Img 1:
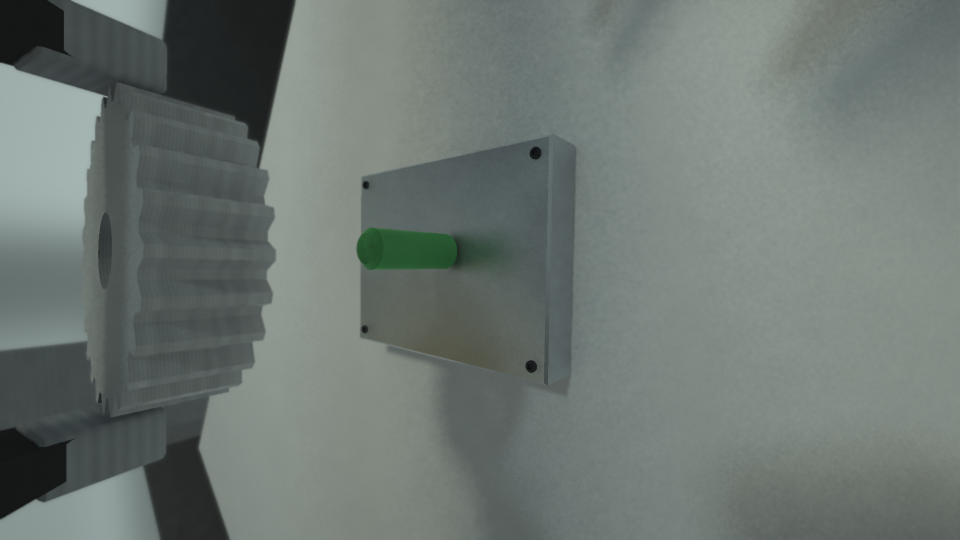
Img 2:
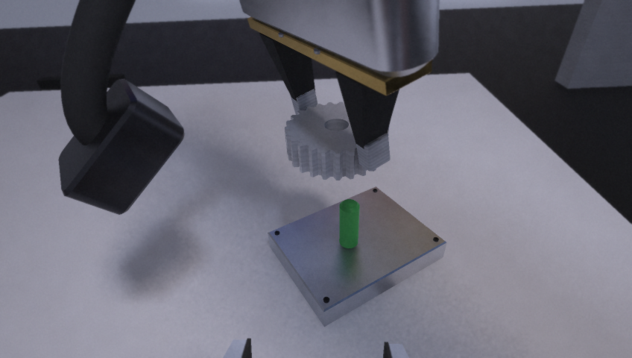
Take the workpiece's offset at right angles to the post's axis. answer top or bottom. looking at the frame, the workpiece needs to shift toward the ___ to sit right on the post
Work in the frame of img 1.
top

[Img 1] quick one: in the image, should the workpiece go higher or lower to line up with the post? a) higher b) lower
a

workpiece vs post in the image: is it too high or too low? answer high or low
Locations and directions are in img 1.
low

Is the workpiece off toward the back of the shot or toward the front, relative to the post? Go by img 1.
Toward the front

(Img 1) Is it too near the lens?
Yes
